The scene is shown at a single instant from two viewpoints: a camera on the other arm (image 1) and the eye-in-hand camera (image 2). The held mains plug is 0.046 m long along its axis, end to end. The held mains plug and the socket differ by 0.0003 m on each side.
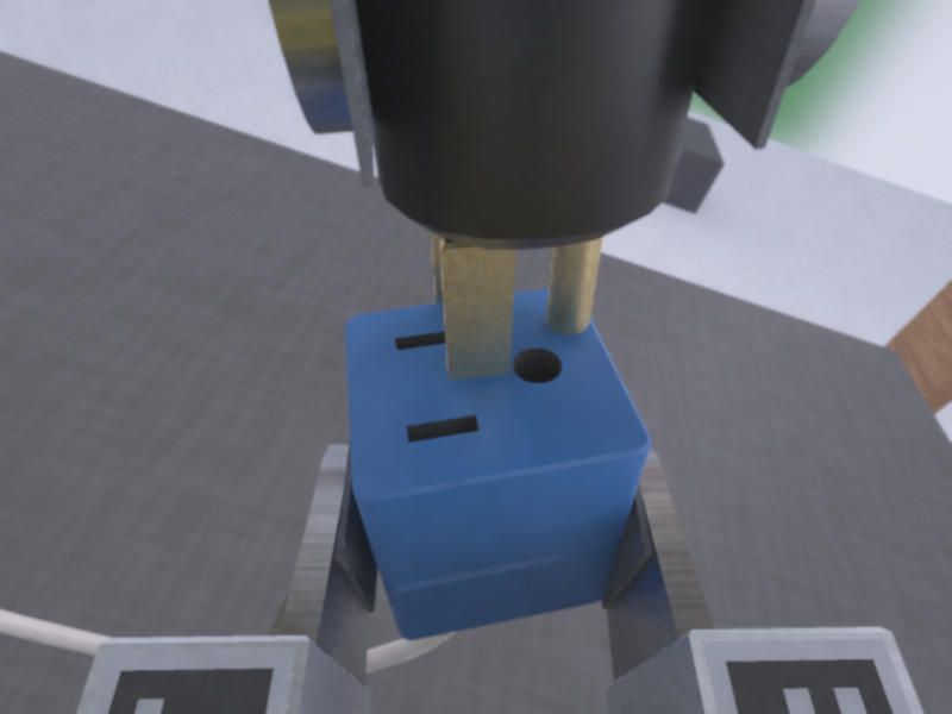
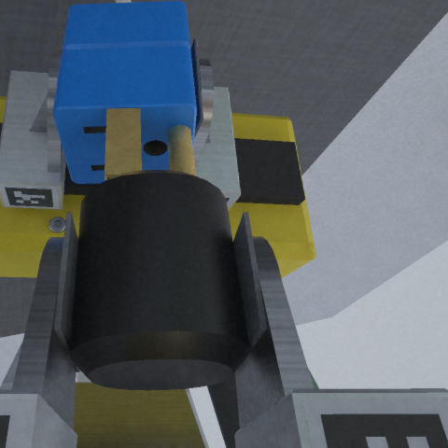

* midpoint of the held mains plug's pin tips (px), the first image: x=515, y=329
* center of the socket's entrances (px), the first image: x=482, y=373
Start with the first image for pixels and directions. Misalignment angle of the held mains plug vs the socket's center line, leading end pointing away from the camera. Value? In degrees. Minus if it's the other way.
-1
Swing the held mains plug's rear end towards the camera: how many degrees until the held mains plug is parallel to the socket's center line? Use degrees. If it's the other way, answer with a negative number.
1
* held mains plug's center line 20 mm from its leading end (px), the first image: x=524, y=157
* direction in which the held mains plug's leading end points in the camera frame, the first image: [0.01, 0.72, 0.70]
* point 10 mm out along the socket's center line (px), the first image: x=480, y=298
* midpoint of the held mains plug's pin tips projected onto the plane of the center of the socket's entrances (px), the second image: x=150, y=130
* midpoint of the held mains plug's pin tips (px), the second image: x=150, y=131
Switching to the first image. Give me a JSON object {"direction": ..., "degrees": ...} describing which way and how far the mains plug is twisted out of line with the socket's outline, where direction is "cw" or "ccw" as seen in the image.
{"direction": "cw", "degrees": 2}
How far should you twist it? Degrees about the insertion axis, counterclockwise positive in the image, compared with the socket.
+2
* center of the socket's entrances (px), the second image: x=127, y=149
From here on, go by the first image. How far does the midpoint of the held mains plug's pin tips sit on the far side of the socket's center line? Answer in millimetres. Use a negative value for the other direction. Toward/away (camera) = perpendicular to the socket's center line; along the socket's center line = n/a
6.5
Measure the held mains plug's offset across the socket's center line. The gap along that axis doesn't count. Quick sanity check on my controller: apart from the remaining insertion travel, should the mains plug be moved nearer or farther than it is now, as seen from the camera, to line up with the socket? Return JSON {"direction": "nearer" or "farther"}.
{"direction": "nearer"}
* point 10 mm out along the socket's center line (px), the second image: x=127, y=187
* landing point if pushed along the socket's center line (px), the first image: x=515, y=331
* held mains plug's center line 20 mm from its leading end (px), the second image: x=153, y=216
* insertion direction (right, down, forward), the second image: [0.00, -0.81, 0.59]
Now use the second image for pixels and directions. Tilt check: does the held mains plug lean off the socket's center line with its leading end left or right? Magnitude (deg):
1 degree left
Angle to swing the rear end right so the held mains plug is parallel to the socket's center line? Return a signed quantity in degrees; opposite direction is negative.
-1
